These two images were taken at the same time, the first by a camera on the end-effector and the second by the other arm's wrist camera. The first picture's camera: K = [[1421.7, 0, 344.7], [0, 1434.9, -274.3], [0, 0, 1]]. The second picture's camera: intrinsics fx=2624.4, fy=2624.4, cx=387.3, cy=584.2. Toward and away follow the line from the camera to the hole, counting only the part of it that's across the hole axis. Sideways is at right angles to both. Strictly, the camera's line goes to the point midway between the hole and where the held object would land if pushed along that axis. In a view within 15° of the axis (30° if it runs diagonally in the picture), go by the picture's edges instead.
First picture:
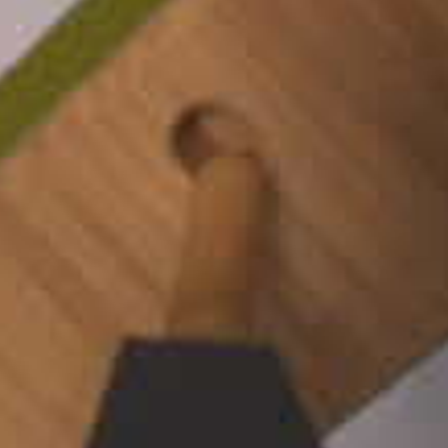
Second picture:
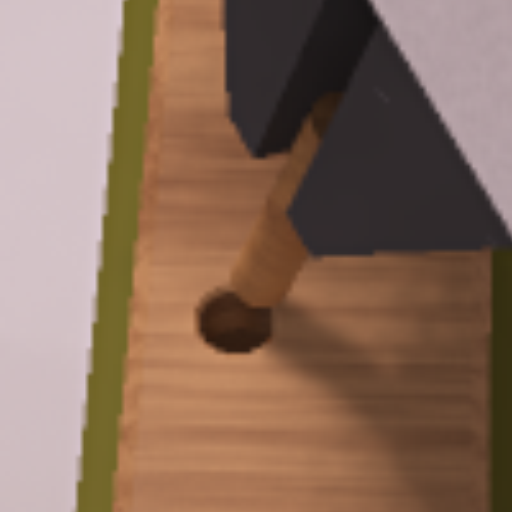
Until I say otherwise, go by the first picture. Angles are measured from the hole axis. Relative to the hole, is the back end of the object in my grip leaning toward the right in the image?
Yes
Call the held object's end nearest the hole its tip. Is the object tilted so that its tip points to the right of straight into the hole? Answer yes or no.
no
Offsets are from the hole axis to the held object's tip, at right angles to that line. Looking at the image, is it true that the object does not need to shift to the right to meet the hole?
Yes
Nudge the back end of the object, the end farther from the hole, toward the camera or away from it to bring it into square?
Toward the camera
